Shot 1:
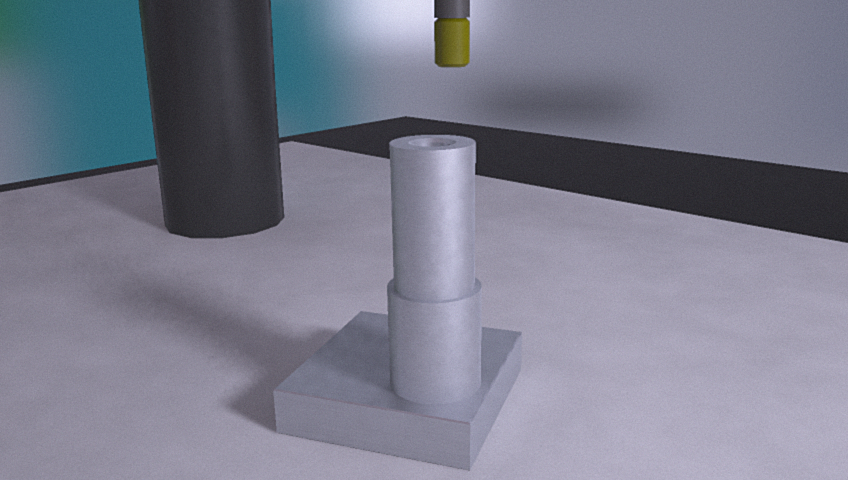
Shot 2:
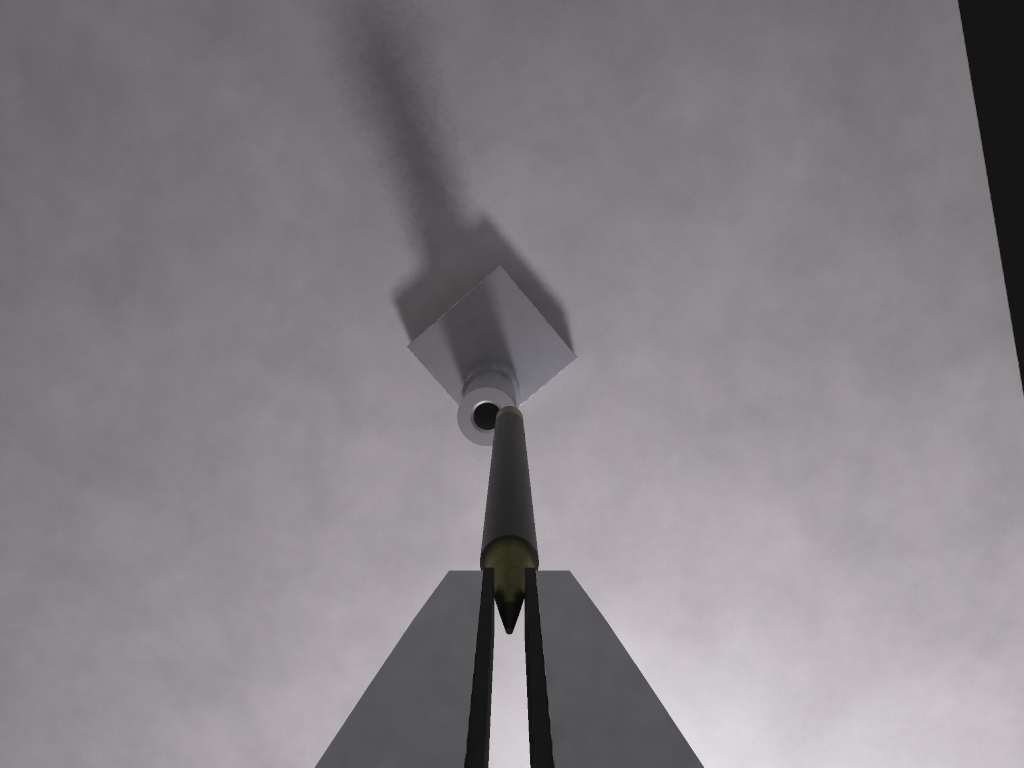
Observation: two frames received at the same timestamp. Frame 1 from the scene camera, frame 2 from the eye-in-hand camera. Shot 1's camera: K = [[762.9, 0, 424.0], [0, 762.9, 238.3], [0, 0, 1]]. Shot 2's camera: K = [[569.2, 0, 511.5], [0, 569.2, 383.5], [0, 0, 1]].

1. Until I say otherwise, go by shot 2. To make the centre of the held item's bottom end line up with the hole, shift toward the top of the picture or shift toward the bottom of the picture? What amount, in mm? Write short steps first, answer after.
Leading end at (509, 418), hole at (487, 416)
Gap along the axis ≈ 19.6 mm
Pushed straight in, it lands at (509, 407)
Its miss has a component of 8.9 px toward the top of the picture
Scale that way ≈ 2.52 px/mm
Offset = 8.9 / 2.52 = 3.5 mm
Answer: Down, 3.5 mm

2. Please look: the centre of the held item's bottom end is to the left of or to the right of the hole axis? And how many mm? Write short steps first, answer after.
Leading end at (509, 418), hole at (487, 416)
Gap along the axis ≈ 19.6 mm
Pushed straight in, it lands at (509, 407)
Its miss has a component of 22.2 px to the right
Scale that way ≈ 2.57 px/mm
Offset = 22.2 / 2.57 = 8.6 mm
Answer: Right, 8.6 mm
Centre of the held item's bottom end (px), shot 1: (452, 66)
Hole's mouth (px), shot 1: (432, 142)
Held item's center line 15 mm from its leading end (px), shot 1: (451, 9)
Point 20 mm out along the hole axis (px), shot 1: (431, 67)
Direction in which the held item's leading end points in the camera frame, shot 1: [0.02, 0.95, 0.30]
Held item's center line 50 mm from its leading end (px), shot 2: (509, 458)
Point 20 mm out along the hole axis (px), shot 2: (485, 428)
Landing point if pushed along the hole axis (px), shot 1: (452, 137)

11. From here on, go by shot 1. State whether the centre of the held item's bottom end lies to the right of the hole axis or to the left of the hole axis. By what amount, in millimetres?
Right, 5.6 mm

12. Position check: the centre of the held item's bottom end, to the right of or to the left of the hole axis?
Right

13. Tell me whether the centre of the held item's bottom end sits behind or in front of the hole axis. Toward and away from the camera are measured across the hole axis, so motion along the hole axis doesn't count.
Behind

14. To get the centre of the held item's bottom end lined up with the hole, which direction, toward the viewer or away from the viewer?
Toward
